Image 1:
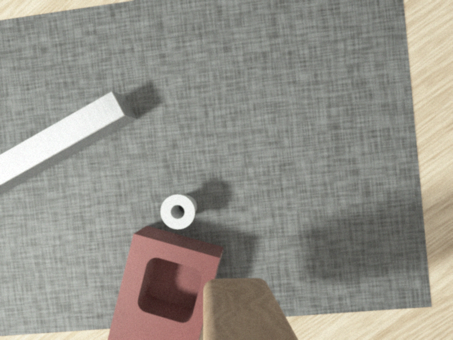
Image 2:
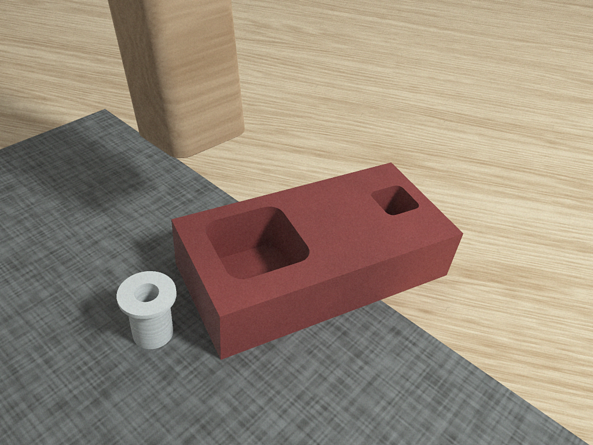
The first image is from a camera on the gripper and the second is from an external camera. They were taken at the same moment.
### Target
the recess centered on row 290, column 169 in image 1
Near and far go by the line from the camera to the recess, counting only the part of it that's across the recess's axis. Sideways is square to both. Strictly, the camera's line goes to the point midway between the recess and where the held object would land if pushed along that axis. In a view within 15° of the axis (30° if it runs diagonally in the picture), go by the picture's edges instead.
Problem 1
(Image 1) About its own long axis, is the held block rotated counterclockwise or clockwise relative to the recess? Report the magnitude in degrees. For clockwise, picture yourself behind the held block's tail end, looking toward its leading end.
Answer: 15° counterclockwise
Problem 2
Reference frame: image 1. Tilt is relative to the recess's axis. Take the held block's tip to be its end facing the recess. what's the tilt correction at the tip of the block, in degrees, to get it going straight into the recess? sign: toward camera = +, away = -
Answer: +5°
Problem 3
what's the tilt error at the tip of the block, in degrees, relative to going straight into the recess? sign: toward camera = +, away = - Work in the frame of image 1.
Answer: -5°
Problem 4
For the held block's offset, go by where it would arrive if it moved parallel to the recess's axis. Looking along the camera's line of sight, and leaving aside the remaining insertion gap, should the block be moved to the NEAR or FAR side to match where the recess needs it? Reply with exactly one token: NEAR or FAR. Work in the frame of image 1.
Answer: FAR
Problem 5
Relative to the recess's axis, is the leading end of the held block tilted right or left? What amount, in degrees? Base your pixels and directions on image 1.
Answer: 8° left
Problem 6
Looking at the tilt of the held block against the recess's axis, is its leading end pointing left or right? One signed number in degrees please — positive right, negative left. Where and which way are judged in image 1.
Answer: -8
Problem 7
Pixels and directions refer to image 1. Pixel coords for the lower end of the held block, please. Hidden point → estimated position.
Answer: [236, 310]
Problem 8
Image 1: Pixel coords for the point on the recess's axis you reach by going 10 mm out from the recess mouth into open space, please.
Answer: [165, 296]
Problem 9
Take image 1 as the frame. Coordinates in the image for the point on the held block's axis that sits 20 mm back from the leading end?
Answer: [239, 326]
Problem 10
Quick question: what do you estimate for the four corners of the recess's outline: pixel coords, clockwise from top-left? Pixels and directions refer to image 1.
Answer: [148, 255], [203, 270], [189, 325], [135, 309]
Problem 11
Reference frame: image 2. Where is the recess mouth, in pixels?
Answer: [256, 240]
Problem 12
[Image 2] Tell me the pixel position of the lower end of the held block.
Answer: [192, 131]
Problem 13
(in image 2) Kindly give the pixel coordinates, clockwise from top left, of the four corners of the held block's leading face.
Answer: [135, 132], [203, 107], [249, 131], [179, 161]
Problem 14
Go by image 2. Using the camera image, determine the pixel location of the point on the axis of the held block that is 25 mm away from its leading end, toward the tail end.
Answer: [182, 75]
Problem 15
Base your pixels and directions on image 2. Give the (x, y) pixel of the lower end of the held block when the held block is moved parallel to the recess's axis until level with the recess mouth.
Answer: [195, 187]
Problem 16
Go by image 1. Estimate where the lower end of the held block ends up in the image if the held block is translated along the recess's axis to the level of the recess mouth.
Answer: [239, 290]
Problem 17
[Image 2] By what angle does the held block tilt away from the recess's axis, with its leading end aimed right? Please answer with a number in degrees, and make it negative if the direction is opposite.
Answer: 6
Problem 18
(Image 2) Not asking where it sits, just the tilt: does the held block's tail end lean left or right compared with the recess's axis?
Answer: Left
